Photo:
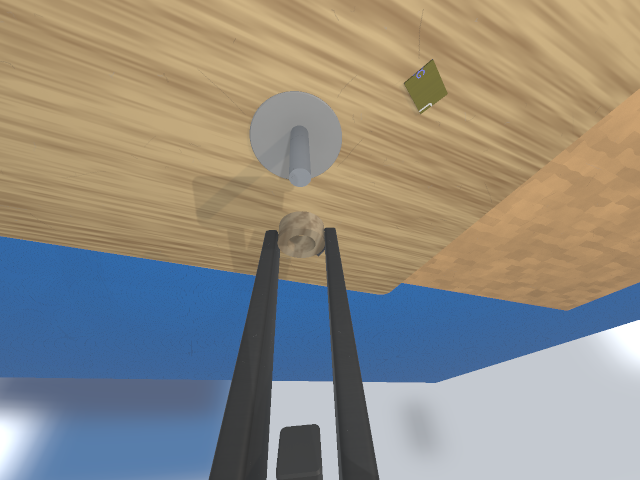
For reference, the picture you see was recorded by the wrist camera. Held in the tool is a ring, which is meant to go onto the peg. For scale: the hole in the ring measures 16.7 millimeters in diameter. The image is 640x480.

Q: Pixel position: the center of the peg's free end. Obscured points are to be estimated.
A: [300, 177]
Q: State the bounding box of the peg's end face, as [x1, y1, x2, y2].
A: [288, 168, 311, 187]
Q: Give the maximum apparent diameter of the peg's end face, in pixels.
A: 22 px
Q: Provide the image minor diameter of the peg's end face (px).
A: 19 px
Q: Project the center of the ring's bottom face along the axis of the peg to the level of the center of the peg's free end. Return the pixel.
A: [300, 183]
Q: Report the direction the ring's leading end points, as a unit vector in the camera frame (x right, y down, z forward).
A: [-0.04, -0.77, 0.64]
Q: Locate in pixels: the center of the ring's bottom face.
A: [301, 227]
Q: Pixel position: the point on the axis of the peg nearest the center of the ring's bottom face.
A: [300, 221]
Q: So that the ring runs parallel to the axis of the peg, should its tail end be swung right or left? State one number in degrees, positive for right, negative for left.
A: 1.3
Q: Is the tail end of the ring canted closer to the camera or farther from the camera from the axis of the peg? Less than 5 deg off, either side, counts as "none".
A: none
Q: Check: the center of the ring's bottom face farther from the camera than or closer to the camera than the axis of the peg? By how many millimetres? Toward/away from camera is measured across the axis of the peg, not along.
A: Farther, 5 mm
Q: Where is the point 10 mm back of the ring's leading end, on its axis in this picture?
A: [301, 239]
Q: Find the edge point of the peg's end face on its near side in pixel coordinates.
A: [299, 168]
